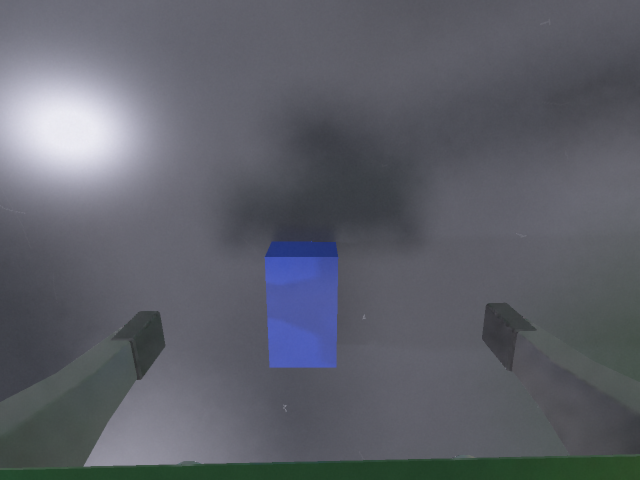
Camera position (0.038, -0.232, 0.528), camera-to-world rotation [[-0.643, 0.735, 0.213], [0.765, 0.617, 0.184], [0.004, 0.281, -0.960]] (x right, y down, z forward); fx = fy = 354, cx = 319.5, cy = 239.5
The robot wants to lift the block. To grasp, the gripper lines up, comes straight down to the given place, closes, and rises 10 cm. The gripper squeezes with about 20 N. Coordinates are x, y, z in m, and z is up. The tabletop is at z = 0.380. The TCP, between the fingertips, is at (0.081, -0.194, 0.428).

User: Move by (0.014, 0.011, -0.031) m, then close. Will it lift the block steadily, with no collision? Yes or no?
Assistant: Yes

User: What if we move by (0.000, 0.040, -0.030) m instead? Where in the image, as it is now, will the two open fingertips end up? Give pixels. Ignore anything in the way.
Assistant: (273, 345) and (515, 339)

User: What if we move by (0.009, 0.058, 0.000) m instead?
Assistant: (288, 439) and (576, 432)
